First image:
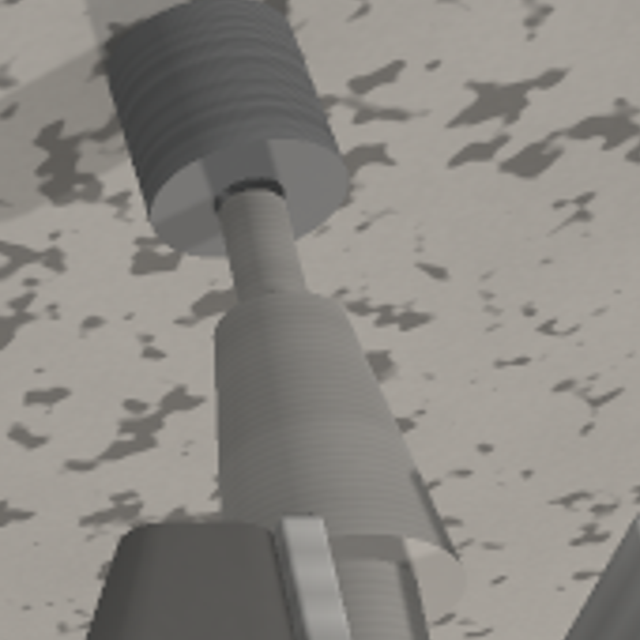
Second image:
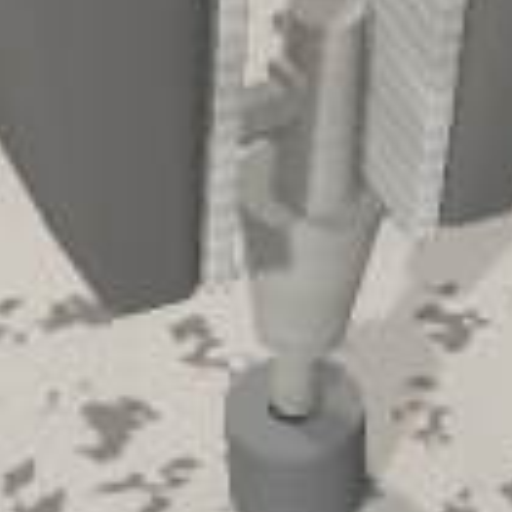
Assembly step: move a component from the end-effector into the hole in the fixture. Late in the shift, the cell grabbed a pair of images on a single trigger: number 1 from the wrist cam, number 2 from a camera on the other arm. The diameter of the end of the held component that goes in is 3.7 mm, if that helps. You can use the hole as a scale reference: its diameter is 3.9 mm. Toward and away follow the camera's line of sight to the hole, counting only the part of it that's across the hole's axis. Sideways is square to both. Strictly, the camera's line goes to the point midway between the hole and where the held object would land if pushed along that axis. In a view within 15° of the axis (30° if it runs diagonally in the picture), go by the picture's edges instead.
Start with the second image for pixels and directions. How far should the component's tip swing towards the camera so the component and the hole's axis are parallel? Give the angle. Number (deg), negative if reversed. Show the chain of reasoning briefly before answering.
Tip at x=293, y=399
30 mm back along its center line: x=318, y=108
If it were straight, that would be at x=280, y=114
The difference has a component of 5.8 px further from the camera
At about 9.11 px/mm, that's 5.8 / 9.11 = 0.6 mm
Its tail end leans asin(0.6 / 30) = 1° that way, so its tip points nearer to the camera
So: -1
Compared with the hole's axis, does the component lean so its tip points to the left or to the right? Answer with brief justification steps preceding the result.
Tip at x=293, y=399
30 mm back along its center line: x=318, y=108
If it were straight, that would be at x=280, y=114
The difference has a component of 38.7 px to the right
At about 14.11 px/mm, that's 38.7 / 14.11 = 2.7 mm
Its tail end leans asin(2.7 / 30) = 5° that way, so its tip points to the left
So: left
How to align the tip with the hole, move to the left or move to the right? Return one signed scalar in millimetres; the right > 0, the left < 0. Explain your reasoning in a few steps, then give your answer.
Tip at x=293, y=399, hole at x=293, y=404
Gap along the axis ≈ 0.6 mm
Pushed straight in, it lands at x=294, y=404
Its miss has a component of 0.4 px to the right
Scale that way ≈ 12.66 px/mm
Offset = 0.4 / 12.66 = 0.0 mm
So: 0.0
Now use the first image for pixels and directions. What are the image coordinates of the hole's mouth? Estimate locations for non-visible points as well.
x=249, y=200
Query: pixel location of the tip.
x=251, y=208
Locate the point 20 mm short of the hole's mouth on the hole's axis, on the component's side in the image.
x=363, y=530
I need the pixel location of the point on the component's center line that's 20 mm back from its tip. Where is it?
x=331, y=539
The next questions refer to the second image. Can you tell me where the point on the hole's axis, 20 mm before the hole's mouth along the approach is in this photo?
x=284, y=222
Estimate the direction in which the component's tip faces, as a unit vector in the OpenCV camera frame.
[-0.09, 0.74, 0.67]
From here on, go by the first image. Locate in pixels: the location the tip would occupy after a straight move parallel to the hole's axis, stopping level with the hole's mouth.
x=248, y=200
